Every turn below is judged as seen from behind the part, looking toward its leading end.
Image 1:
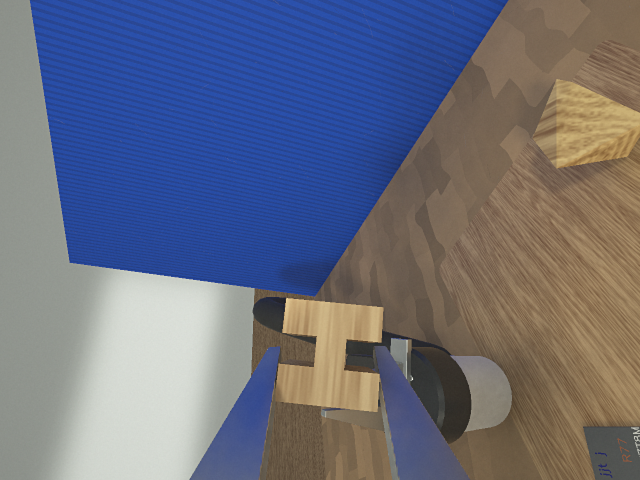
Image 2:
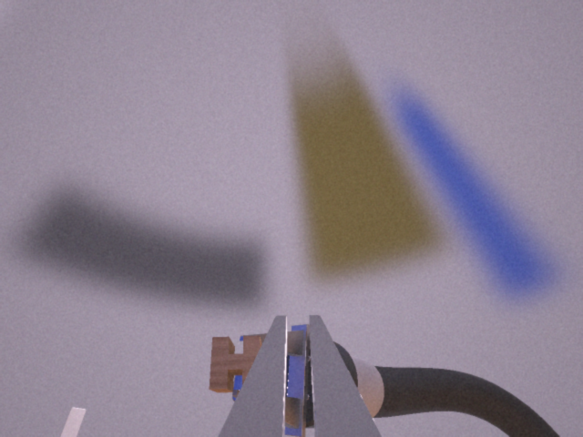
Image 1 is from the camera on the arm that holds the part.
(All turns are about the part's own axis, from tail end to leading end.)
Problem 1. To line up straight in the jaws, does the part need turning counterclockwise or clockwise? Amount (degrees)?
Counterclockwise, 6°
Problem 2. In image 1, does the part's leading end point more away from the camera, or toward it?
Away
